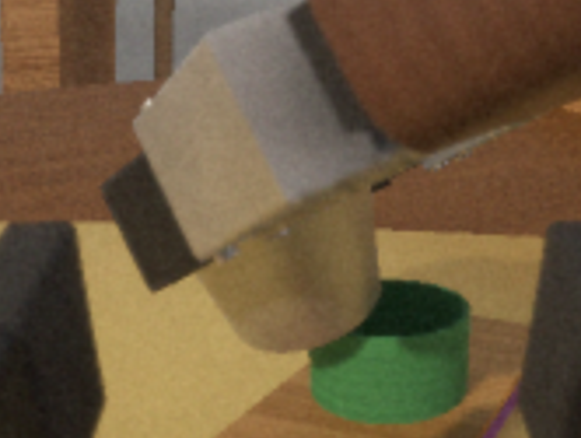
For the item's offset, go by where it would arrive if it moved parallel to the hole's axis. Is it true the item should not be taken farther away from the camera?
No
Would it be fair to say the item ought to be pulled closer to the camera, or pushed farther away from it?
pushed
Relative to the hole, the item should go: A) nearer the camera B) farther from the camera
B
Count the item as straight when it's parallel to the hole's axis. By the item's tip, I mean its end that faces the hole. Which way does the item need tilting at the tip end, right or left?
Left
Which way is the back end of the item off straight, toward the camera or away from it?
Toward the camera, by 16°.
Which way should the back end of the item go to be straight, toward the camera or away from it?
Away from the camera, by 16°.
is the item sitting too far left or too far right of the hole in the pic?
too far left
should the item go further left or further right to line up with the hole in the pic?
further right
